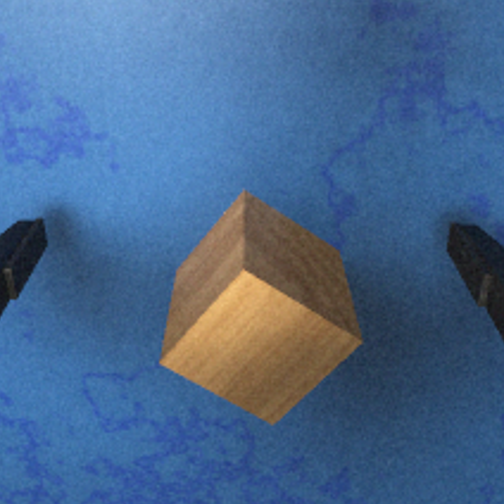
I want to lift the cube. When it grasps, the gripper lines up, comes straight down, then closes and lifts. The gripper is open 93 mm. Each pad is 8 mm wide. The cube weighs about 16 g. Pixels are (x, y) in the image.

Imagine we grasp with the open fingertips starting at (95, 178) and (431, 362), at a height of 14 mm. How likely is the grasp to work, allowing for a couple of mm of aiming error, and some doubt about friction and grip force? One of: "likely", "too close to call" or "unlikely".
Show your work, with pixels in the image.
Way in: clear.
The fingers overlap it by 16 mm from their tips.
Width at the pads: 29 mm
Once gripped, the pads press on it head-on.
Weight: about 16 g
Center of mass: (258, 301), 7 mm horizontally from the middle of where it's gripped
The pads can hold that.
Answer: likely
